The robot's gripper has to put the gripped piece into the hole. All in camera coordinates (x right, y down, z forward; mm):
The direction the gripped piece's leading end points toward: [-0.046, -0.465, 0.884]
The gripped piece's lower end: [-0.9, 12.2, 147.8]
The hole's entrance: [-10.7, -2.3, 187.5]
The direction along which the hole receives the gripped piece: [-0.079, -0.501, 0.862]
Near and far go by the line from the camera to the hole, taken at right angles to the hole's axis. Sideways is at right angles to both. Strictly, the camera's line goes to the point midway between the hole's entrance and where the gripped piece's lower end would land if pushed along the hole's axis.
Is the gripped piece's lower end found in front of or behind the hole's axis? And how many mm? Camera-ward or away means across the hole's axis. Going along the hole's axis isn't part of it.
7 mm in front
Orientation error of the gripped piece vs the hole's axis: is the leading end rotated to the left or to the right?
Right
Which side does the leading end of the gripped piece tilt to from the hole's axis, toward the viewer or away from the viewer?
Away
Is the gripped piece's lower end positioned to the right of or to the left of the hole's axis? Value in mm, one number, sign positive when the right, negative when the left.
7
